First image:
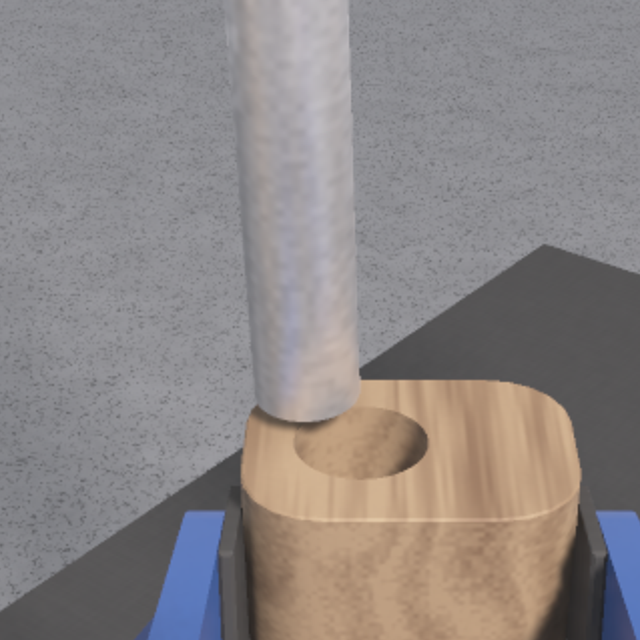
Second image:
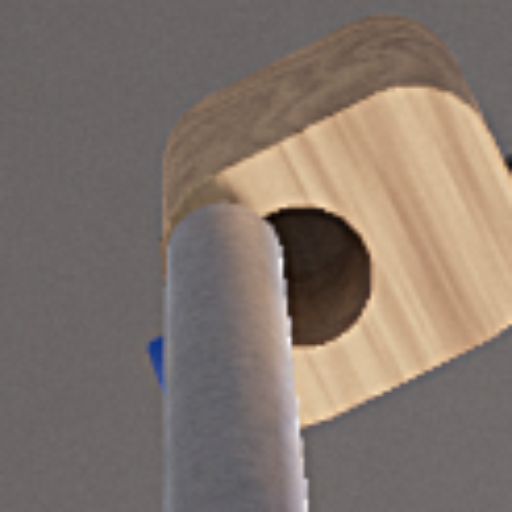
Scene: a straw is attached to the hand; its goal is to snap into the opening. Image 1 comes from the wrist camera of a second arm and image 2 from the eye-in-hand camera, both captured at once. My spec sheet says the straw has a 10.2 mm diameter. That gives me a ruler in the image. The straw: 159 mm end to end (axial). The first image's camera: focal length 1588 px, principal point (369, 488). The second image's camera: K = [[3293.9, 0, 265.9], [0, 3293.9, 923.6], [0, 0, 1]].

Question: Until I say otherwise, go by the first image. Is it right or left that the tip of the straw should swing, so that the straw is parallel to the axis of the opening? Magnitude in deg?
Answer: 1° left

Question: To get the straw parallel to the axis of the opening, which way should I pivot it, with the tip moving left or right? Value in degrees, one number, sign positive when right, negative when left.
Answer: -1

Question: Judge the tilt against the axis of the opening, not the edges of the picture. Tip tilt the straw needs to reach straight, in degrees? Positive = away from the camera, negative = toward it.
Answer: -2°

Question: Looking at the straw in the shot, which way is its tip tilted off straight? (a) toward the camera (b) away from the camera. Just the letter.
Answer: b

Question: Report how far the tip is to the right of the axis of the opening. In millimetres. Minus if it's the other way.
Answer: -5.1

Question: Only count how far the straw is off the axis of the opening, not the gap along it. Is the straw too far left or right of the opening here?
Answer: left

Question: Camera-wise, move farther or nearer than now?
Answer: Nearer

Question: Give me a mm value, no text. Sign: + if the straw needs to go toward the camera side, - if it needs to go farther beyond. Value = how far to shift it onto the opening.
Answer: 5.1

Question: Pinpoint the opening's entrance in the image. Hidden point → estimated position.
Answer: (361, 441)

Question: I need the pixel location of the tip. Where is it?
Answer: (307, 392)

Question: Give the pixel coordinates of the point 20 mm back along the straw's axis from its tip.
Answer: (297, 204)

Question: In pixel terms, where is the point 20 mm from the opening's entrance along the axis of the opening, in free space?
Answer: (360, 250)

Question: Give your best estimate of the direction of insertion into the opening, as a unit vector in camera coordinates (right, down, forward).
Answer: [0.00, 0.82, 0.57]

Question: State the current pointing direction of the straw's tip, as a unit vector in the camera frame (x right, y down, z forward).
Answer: [0.02, 0.80, 0.60]

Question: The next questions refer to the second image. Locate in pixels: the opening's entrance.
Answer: (301, 277)

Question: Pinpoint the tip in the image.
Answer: (223, 260)

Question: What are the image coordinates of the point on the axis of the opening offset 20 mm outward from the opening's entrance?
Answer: (309, 332)

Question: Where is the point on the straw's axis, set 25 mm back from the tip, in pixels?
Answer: (227, 343)

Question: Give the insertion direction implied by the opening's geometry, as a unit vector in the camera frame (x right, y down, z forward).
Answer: [-0.02, -0.41, 0.91]

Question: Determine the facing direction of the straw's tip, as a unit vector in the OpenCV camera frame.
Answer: [-0.02, -0.45, 0.89]

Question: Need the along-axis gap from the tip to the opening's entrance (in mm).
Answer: 2.5

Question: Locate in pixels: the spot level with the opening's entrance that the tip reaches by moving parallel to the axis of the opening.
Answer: (223, 253)

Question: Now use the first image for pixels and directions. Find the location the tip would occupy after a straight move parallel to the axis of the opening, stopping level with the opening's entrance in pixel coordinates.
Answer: (307, 413)
